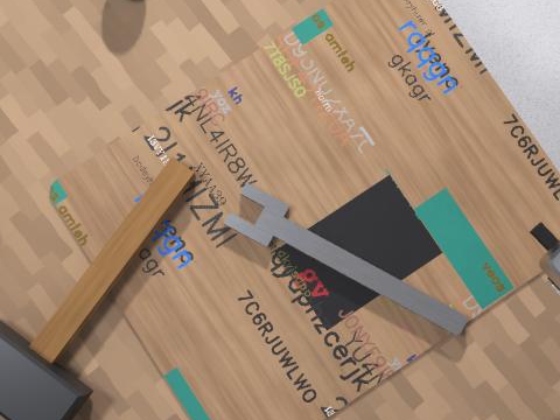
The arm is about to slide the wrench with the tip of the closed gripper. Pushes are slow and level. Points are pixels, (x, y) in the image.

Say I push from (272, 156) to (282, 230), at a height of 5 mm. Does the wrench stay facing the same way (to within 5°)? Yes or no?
No
